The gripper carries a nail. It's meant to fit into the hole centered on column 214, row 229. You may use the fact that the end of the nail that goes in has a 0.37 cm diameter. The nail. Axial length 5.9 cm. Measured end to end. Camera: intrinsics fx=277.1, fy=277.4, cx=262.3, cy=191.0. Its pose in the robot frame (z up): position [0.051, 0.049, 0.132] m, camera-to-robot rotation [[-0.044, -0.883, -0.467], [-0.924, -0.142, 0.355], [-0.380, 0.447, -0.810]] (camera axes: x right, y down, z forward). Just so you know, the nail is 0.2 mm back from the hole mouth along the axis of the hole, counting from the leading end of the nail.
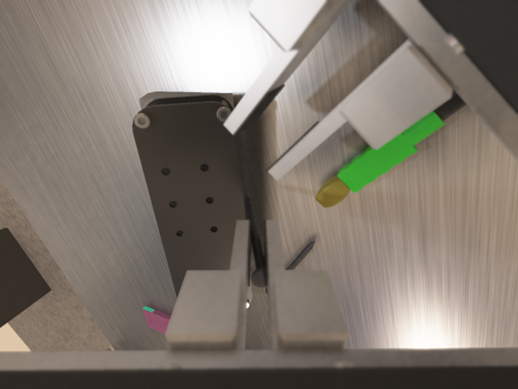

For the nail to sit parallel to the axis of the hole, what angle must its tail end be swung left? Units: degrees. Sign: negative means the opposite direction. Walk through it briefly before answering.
Leading end at (246, 195)
50 mm back along its center line: (259, 259)
If it were straight, that would be at (260, 259)
The difference has a component of 1.0 px left
At about 2.71 px/mm, that's 1.0 / 2.71 = 0.4 mm
Its tail end leans asin(0.4 / 50) = 0° that way
Final answer: 0
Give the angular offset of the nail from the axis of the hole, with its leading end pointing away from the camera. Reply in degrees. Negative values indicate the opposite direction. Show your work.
Leading end at (246, 195)
50 mm back along its center line: (259, 259)
If it were straight, that would be at (260, 259)
The difference has a component of 0.0 px away from the camera
At about 2.1 px/mm, that's 0.0 / 2.1 = 0.0 mm
Its tail end leans asin(0.0 / 50) = 0° that way
Final answer: 0
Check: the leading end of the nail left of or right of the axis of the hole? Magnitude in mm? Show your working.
Leading end at (246, 195), hole at (214, 229)
Gap along the axis ≈ 0.2 mm
Pushed straight in, it lands at (246, 195)
Its miss has a component of 35.7 px right
Scale that way ≈ 1.87 px/mm
Offset = 35.7 / 1.87 = 19.1 mm
Final answer: right, 19.1 mm
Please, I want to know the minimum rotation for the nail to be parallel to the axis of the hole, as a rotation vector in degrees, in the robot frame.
[0, 0, 0]
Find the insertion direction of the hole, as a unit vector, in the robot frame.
[0.00, 0.51, -0.86]
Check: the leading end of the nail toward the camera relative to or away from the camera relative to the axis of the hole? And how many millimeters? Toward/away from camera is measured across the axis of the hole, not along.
toward, 19.2 mm
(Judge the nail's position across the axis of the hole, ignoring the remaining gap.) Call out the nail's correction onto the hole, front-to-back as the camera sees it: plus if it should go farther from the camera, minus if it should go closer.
+19.2 mm
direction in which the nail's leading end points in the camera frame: [-0.14, -0.46, 0.88]
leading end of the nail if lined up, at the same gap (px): (214, 229)
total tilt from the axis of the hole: 0 deg
